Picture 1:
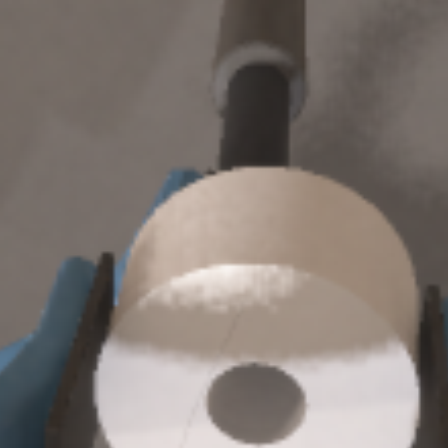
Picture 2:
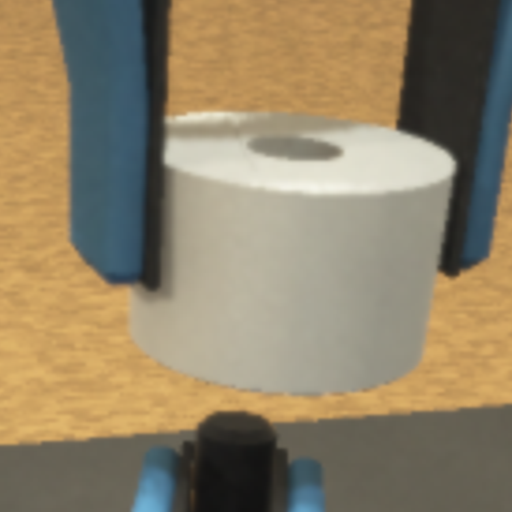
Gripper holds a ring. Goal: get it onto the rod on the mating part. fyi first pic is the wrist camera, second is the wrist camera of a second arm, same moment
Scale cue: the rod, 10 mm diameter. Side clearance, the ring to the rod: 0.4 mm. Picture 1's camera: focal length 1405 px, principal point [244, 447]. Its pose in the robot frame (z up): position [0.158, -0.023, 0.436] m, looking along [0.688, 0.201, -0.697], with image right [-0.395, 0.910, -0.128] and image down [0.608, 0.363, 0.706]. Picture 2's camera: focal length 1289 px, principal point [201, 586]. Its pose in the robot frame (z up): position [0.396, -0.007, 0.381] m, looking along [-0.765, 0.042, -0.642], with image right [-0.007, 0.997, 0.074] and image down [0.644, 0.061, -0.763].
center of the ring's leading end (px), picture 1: [269, 298]
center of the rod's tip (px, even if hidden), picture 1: [248, 241]
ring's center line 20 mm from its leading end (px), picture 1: [257, 396]
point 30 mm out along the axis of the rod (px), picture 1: [241, 359]
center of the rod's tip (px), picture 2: [238, 420]
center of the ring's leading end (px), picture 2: [275, 335]
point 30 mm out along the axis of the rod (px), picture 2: [261, 164]
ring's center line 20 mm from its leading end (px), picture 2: [293, 162]
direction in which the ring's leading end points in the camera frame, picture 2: [-0.07, 0.84, 0.53]
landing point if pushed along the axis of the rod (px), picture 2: [266, 424]
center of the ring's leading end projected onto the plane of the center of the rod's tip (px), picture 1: [270, 258]
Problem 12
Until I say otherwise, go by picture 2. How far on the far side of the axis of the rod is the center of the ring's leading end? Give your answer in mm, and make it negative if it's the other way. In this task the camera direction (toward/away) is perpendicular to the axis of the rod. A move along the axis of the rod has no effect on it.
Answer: -0.6
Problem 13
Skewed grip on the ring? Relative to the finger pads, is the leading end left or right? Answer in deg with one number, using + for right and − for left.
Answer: 1
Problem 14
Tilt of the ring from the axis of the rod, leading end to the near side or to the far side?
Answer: far side
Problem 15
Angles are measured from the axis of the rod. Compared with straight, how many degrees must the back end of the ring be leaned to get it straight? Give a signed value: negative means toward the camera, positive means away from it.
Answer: +6°
